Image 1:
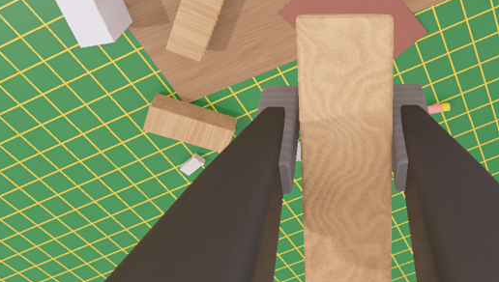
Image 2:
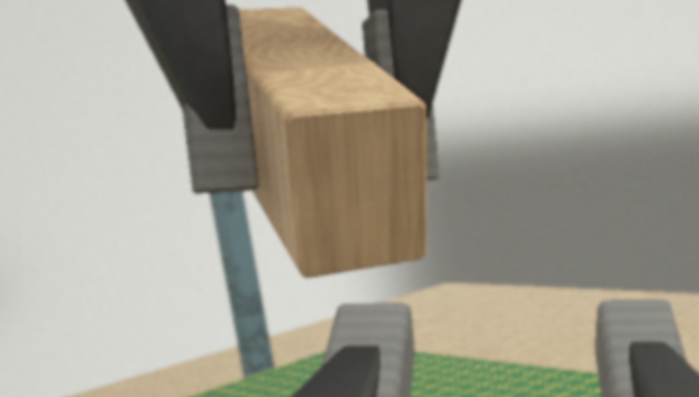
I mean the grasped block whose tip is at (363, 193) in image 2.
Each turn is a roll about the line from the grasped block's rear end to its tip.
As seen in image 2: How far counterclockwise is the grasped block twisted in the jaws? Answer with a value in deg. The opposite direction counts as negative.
+4.4
